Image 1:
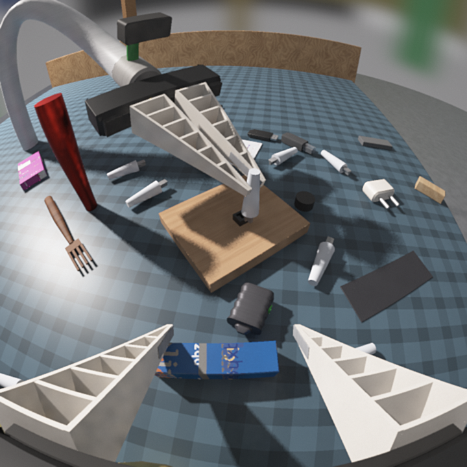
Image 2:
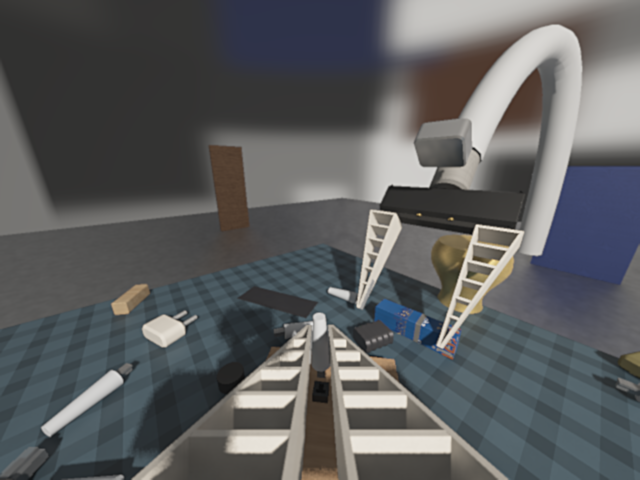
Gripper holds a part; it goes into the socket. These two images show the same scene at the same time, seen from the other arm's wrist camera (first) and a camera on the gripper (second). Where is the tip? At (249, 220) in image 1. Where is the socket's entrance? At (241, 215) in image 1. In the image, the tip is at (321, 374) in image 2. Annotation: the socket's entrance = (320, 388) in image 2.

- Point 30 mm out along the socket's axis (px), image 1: (242, 189)
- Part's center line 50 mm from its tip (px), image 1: (254, 174)
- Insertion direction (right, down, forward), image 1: [0.00, 0.65, 0.76]
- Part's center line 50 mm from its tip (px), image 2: (319, 319)
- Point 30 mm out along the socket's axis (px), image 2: (321, 355)
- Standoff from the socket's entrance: 1 mm
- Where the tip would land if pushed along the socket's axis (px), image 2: (321, 375)
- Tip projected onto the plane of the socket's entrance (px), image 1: (249, 221)

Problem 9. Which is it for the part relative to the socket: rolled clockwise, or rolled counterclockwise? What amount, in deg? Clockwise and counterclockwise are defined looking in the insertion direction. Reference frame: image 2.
Can't tell exactly from this view: somewhere between 3 degrees clockwise and 26 degrees counterclockwise. A closer look or another angle would help.

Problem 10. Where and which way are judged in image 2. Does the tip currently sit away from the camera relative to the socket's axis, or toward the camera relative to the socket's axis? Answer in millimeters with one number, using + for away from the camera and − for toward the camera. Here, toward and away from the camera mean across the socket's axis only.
10

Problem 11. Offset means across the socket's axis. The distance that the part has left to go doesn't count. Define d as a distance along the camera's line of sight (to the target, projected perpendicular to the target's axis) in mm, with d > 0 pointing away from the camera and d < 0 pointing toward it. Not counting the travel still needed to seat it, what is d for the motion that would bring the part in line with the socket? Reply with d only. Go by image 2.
-10

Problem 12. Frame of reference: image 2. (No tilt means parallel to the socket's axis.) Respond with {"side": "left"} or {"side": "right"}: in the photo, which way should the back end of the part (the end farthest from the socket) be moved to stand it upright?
{"side": "right"}

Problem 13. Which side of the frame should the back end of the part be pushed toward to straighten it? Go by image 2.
Right
